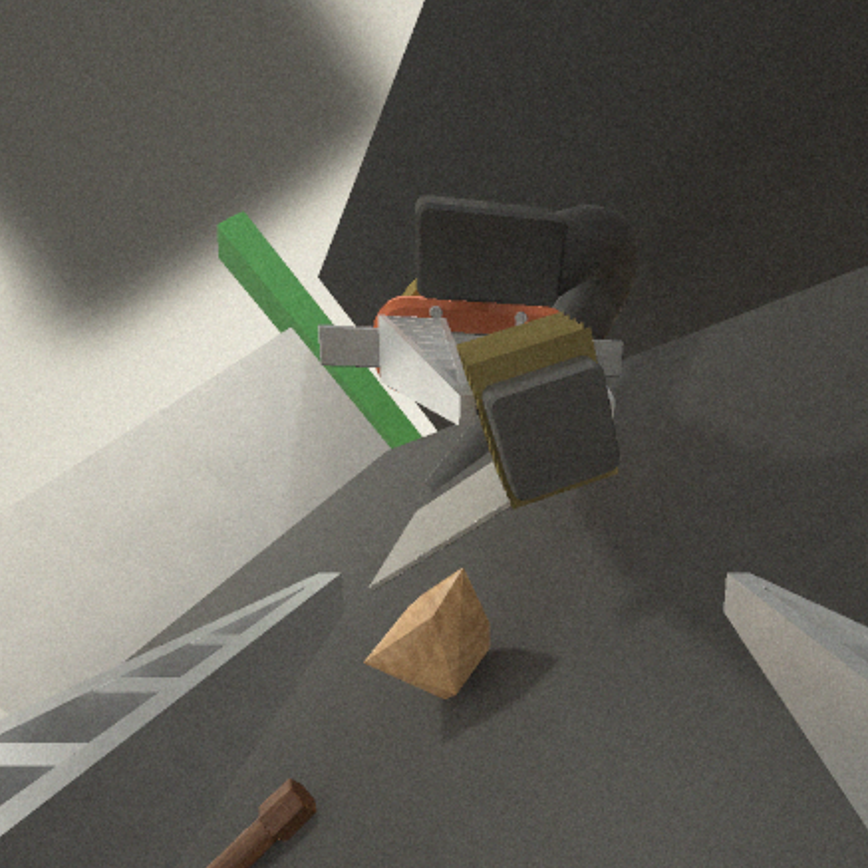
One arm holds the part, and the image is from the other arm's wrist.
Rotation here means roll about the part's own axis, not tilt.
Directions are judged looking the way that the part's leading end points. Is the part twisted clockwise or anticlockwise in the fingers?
Clockwise
